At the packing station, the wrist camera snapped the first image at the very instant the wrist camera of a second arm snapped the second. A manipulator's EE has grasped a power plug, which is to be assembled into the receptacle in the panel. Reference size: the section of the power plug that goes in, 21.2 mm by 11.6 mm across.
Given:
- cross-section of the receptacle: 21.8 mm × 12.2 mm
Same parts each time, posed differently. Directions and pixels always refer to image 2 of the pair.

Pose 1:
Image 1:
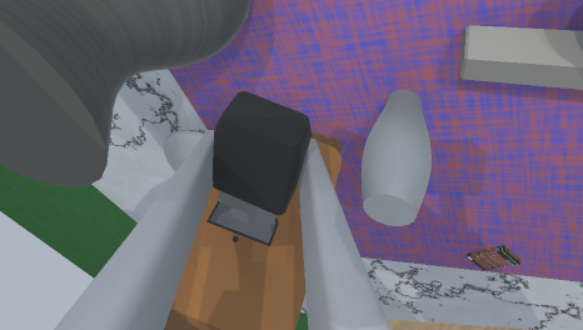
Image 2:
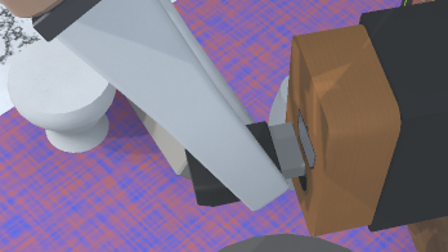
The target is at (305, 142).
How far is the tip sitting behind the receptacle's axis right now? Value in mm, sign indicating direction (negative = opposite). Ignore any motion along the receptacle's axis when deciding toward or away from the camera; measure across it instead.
+4.2
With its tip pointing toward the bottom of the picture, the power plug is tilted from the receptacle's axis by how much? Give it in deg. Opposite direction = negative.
-0.7
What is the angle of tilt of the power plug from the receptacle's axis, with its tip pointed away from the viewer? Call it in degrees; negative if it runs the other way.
-1.9
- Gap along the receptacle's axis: 2.9 mm

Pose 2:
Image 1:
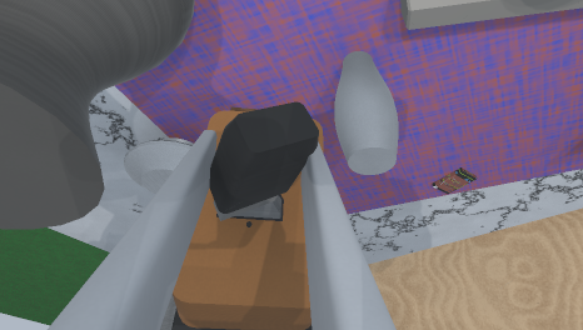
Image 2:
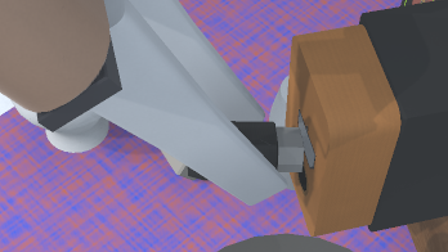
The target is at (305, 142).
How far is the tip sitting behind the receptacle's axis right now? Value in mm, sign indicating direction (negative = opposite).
-2.2
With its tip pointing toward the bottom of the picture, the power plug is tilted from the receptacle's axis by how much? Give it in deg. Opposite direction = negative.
+11.3
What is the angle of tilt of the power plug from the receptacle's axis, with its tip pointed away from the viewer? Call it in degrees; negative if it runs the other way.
-6.9
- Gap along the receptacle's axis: 3.0 mm

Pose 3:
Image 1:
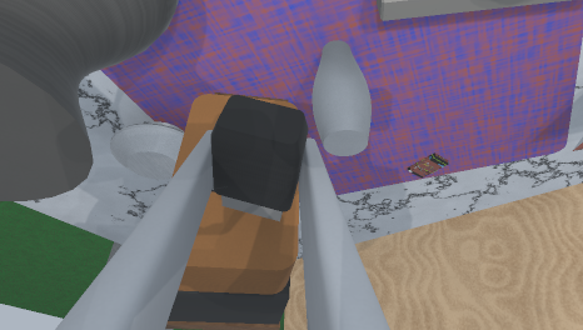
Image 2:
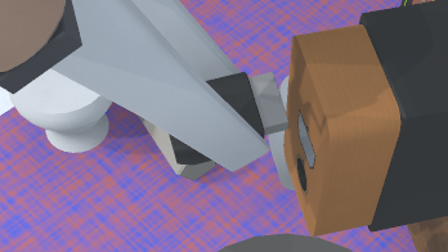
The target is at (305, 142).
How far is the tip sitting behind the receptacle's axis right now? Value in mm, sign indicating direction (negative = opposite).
-4.3
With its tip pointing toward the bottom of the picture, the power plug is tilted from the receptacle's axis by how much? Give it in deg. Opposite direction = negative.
-3.2
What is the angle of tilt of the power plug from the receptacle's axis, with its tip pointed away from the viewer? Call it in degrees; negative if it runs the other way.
-1.3
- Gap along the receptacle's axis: 8.5 mm

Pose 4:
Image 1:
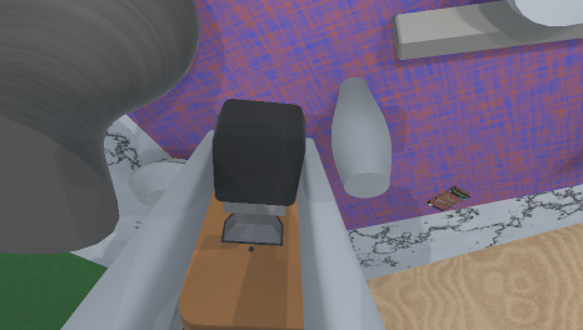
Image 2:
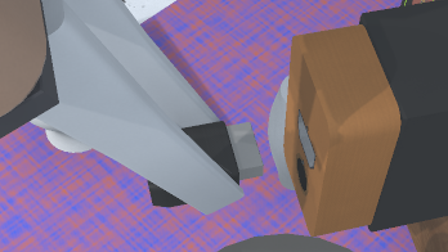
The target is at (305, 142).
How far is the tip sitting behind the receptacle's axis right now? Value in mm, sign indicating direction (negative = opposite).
0.0
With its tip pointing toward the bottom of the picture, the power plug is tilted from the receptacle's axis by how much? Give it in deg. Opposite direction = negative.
0.0
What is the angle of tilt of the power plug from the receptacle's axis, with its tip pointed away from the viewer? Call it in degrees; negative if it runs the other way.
0.0
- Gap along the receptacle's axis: 20.1 mm

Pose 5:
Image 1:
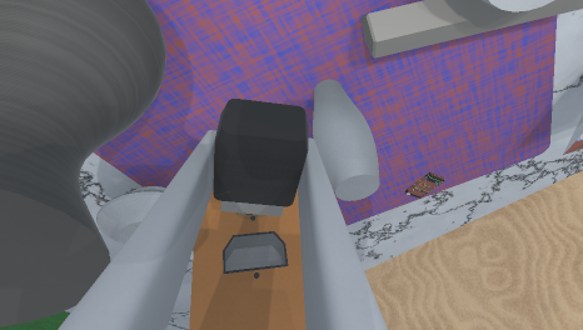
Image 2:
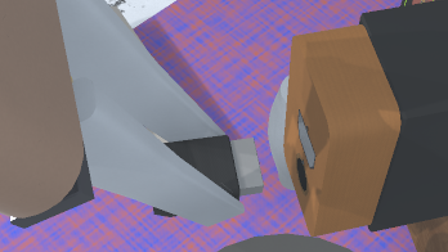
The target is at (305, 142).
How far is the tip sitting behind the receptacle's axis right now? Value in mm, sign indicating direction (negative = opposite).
+7.4
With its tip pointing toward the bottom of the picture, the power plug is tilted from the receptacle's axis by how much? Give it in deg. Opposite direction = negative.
+3.2
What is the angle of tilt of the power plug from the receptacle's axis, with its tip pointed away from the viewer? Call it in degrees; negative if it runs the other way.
+0.2
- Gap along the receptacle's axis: 19.7 mm

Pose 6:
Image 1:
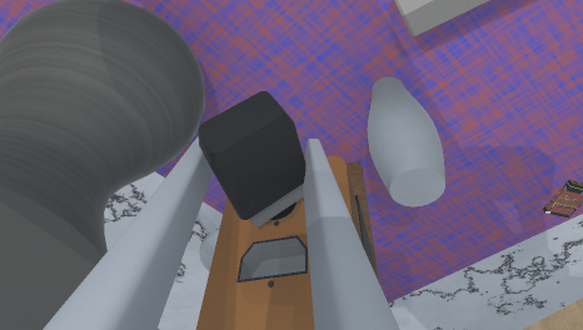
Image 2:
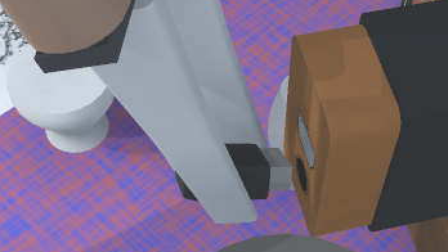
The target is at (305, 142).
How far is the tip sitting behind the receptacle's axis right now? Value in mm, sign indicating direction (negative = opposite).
+15.1
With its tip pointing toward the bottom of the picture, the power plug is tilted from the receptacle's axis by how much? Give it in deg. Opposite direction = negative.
+9.4
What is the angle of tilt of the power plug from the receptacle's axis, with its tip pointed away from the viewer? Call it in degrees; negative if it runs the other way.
+5.9
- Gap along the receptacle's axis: 7.5 mm
